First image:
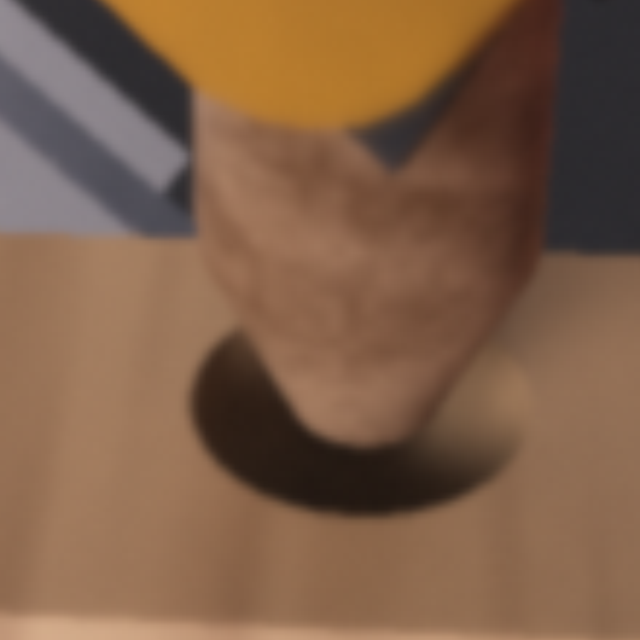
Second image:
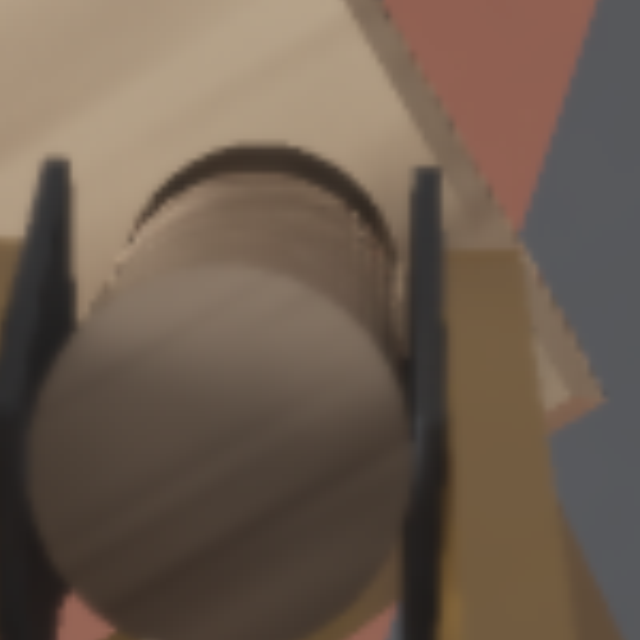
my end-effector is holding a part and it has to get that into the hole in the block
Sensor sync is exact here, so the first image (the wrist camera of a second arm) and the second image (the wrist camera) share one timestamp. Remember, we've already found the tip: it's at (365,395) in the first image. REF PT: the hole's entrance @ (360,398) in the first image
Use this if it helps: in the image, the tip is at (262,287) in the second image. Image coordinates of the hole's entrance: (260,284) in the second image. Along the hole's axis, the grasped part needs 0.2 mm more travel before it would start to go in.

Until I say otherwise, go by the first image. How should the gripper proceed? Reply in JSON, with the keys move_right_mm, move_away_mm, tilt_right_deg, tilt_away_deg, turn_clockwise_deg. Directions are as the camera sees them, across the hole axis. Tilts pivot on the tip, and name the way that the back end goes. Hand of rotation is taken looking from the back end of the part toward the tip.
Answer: {"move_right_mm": -0.2, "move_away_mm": 0.0, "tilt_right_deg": 0, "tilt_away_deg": 0, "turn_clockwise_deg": 0}
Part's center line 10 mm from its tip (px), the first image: (370,213)
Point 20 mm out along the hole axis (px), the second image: (242,358)
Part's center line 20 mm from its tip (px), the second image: (244,363)
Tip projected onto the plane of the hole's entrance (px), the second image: (262,287)
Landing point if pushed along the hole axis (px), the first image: (365,398)
